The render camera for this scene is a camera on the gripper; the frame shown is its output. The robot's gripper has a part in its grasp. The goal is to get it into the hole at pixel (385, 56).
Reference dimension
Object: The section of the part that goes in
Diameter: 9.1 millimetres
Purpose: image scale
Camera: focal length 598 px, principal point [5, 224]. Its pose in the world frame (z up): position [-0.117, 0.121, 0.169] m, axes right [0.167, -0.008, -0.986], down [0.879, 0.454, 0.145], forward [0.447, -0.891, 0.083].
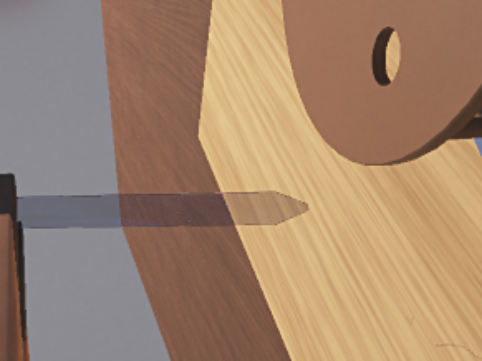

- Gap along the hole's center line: 9.7 mm
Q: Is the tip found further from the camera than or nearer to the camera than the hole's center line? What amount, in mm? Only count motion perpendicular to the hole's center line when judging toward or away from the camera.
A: Further, 20.9 mm
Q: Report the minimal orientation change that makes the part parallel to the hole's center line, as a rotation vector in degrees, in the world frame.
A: [1, 2, 0]
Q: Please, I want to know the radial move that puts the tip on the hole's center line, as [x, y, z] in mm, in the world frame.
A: [-40.5, 6.9, -1.9]
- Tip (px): [306, 207]
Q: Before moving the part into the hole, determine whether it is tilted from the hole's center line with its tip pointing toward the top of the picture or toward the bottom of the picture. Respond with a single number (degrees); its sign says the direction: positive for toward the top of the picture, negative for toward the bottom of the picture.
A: -2
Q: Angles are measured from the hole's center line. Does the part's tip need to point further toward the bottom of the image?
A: No
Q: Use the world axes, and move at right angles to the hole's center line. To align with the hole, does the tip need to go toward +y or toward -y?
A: +y
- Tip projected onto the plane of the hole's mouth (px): [345, 205]
